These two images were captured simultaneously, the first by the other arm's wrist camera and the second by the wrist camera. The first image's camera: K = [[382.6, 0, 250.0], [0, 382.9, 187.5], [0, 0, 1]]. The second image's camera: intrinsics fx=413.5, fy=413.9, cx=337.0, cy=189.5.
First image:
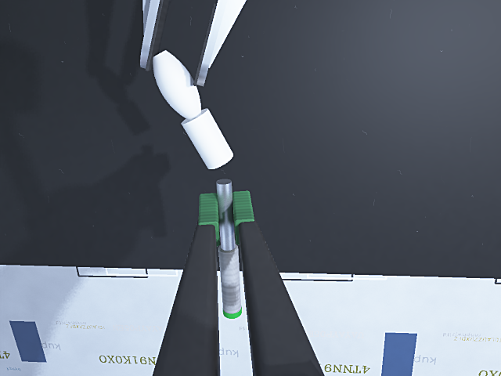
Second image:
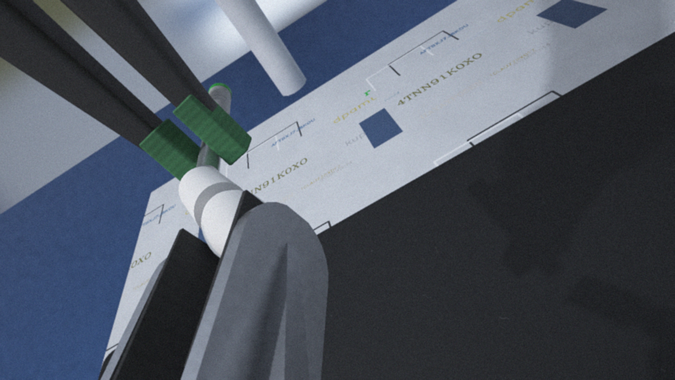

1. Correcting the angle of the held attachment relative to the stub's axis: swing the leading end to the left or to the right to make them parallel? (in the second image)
right
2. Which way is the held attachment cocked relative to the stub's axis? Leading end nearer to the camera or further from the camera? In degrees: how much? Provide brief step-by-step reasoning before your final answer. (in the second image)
Leading end at [203, 189]
30 mm back along its center line: [228, 215]
If it were straight, that would be at [191, 256]
The difference has a component of 37.2 px nearer to the camera
At about 3.45 px/mm, that's 37.2 / 3.45 = 10.8 mm
Its tail end leans asin(10.8 / 30) = 21° that way, so its leading end points further from the camera
Answer: further, 21 degrees
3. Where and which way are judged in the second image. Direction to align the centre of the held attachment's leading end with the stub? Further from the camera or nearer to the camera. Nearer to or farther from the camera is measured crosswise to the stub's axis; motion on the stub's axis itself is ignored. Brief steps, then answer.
The second image: leading end at [203, 189], stub at [207, 175]
The first image: leading end at [220, 161], stub at [223, 181]
Let g be the gap along the axis, d the offset away from the second image's camera, and s the offset to the right in the second image
s ≈ -0.5 mm
In the second image it looks 4.2 mm out along the axis: 0.5 g + 0.87 d = 4.2
In the first image it looks 9.5 mm out along the axis: 0.93 g + 0.2 d + 0.3 s = 9.5
Solving: g = 10.7 mm, d = -1.3 mm
Answer: further
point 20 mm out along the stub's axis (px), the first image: [221, 141]
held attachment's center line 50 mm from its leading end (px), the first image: [163, 61]
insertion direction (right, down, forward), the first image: [0.04, 0.93, 0.38]
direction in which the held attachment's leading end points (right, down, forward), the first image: [0.45, 0.81, 0.38]
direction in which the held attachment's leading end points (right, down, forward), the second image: [-0.48, -0.21, 0.85]
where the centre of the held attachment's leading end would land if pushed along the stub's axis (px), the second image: [206, 171]
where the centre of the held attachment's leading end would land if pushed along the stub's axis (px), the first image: [222, 182]
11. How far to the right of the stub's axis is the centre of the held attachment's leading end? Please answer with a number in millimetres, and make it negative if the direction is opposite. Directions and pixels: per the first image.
-0.8
